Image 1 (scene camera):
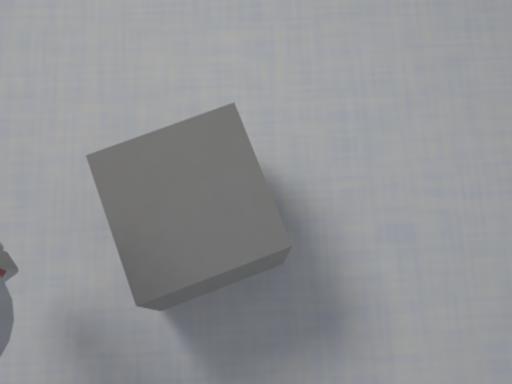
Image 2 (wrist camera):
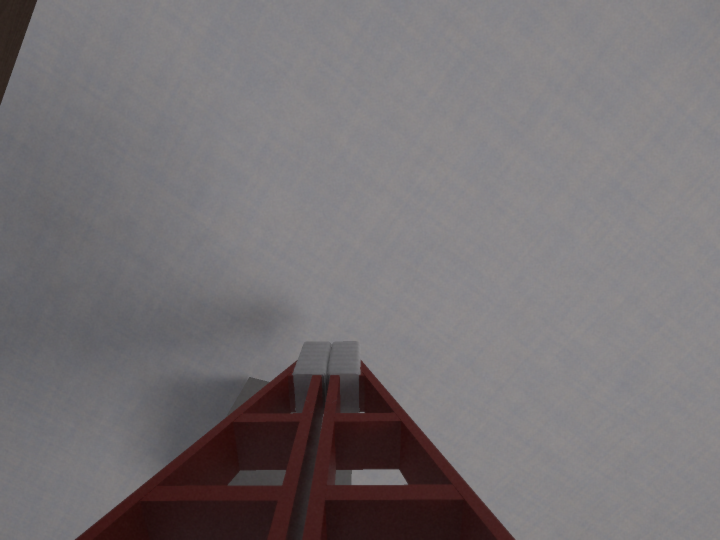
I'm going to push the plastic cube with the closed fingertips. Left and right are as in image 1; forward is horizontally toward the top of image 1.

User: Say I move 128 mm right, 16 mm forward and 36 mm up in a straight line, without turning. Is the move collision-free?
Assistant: No
